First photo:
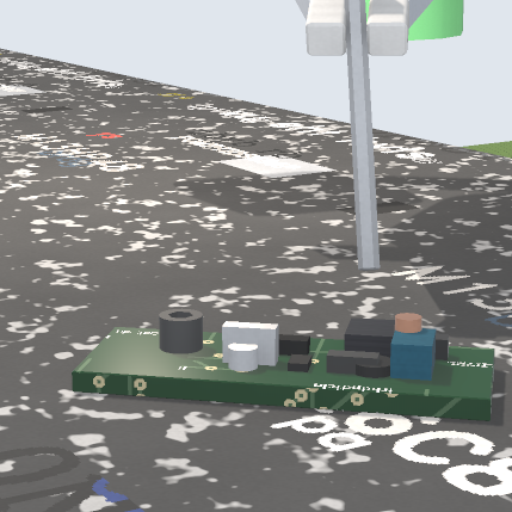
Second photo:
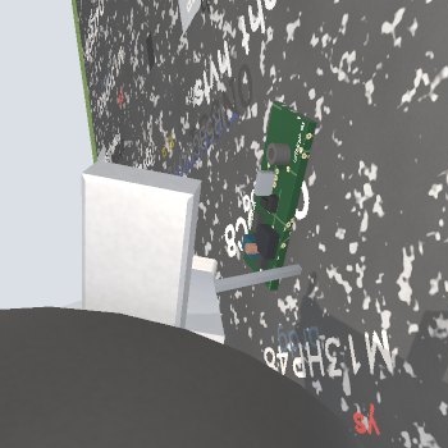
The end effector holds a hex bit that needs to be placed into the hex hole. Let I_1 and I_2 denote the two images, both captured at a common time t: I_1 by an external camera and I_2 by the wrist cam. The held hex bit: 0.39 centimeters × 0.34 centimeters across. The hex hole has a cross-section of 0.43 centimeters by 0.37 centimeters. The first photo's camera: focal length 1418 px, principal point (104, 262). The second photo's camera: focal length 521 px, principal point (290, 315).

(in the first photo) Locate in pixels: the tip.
(369, 269)
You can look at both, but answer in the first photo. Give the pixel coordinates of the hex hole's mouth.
(180, 314)
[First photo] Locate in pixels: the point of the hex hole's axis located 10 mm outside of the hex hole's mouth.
(179, 256)
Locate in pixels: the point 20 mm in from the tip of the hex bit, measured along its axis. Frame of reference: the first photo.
(363, 161)
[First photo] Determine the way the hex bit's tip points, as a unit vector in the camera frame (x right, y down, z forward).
[0.03, 0.99, -0.10]
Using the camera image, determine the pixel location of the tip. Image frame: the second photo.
(297, 269)
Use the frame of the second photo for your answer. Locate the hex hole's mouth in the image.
(271, 153)
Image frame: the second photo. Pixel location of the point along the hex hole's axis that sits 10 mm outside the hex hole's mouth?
(245, 152)
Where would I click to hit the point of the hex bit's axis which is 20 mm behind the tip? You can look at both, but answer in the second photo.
(257, 277)
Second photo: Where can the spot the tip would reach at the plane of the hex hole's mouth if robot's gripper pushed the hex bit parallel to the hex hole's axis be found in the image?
(299, 269)
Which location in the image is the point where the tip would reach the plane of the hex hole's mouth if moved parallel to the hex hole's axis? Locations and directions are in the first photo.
(369, 273)
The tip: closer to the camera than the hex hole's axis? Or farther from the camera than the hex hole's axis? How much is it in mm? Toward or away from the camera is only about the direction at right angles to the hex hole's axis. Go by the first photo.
27.7 mm farther
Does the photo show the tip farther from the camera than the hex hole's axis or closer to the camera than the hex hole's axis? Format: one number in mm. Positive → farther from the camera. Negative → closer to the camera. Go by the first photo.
27.7
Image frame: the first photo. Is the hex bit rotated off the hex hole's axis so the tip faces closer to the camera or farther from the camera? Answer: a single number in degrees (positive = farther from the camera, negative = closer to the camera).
-19.9
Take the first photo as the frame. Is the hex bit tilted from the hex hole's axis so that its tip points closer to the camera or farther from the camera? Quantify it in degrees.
19.9° closer
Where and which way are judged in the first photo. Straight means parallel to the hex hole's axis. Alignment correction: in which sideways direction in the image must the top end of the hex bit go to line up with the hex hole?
Right
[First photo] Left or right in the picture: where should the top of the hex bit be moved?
Right
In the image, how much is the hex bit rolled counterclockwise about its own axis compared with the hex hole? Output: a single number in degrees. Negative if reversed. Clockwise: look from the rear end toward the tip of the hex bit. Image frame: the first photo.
2.3
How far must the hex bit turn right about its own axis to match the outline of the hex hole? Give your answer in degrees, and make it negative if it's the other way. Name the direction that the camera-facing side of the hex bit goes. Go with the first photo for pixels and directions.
-2.3
